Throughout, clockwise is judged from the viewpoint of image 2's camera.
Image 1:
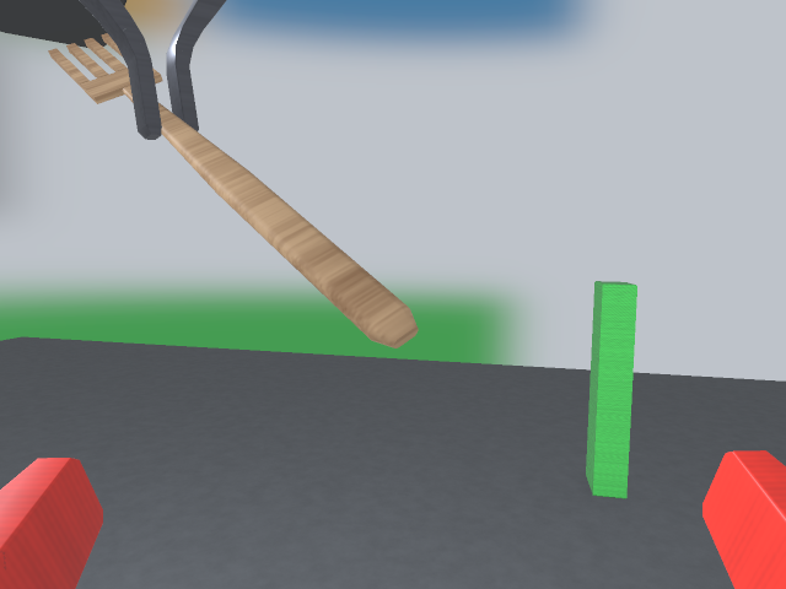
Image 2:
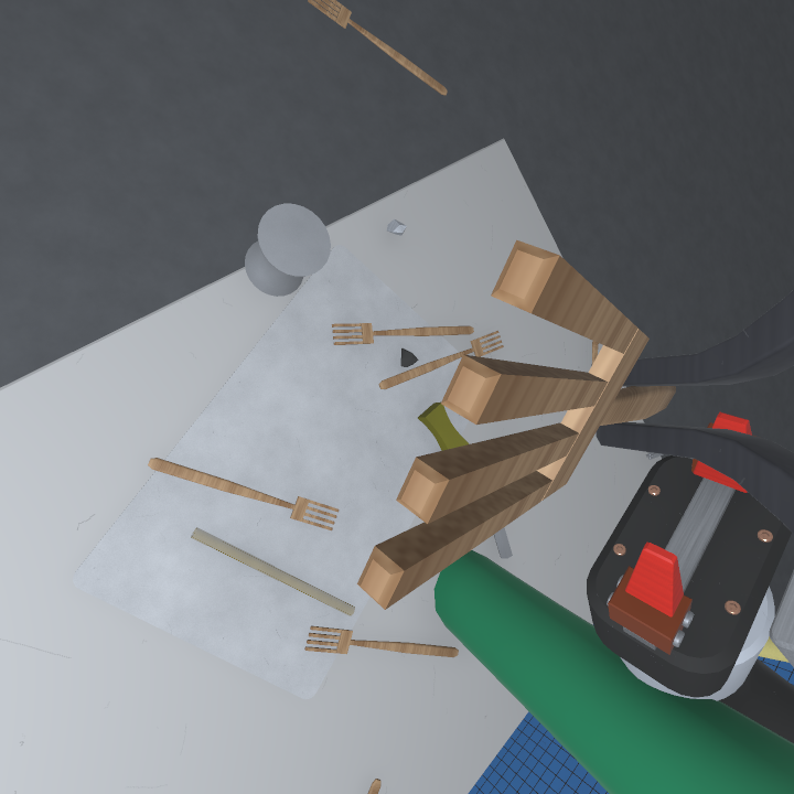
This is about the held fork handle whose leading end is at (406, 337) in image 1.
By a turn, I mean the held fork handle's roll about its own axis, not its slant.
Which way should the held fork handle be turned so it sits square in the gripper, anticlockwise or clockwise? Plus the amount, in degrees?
anticlockwise, 27°
